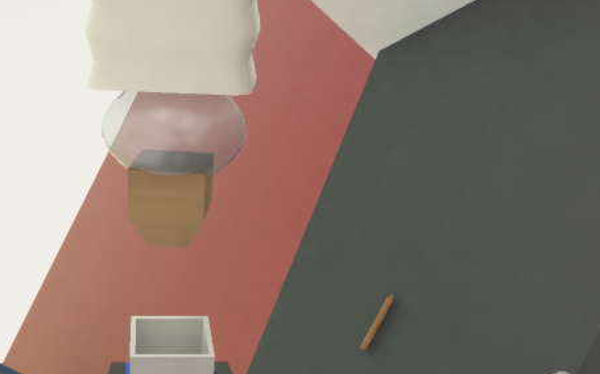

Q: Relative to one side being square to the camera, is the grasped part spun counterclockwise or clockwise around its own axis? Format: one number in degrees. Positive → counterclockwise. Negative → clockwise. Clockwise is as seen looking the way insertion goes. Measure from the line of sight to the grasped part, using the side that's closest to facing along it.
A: -9

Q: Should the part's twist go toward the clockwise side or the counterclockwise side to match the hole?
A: counterclockwise

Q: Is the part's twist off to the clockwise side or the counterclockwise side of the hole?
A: clockwise

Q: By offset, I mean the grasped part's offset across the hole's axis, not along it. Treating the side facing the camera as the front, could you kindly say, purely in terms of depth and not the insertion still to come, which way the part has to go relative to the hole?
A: Toward the front

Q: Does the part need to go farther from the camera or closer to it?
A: Closer to the camera, by 4.6 mm.

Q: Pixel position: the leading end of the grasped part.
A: [170, 238]

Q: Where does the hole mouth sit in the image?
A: [170, 335]

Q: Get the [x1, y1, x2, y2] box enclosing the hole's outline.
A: [135, 318, 208, 353]

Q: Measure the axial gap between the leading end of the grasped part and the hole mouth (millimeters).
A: 22.8 mm

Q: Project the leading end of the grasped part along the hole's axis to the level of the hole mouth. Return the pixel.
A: [168, 325]
